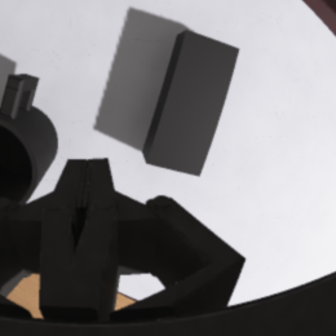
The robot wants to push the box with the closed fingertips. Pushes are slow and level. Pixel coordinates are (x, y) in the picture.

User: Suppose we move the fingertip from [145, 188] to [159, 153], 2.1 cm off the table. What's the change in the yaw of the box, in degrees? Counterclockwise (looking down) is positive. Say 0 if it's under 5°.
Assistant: 0
